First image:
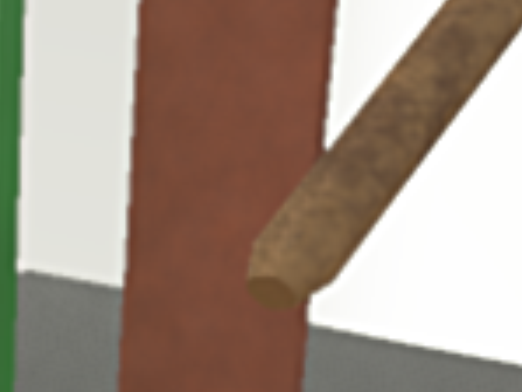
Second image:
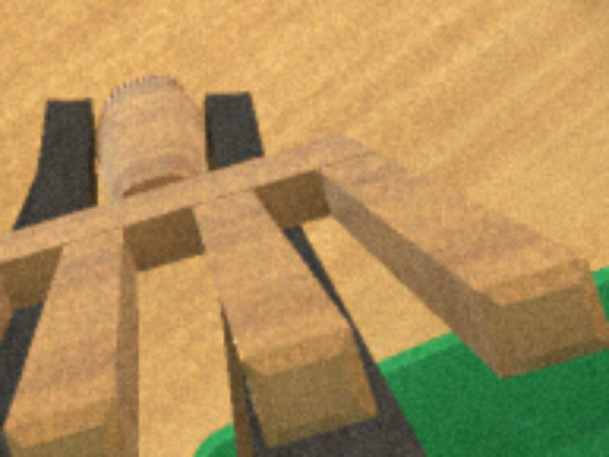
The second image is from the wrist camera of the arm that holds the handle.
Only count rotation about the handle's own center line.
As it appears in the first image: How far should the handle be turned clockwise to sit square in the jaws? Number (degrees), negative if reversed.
-14
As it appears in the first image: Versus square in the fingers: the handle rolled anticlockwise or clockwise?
Clockwise
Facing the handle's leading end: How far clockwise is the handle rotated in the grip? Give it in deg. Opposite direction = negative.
14
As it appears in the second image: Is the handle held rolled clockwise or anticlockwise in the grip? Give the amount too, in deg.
Anticlockwise, 14°
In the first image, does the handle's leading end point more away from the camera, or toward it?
Toward
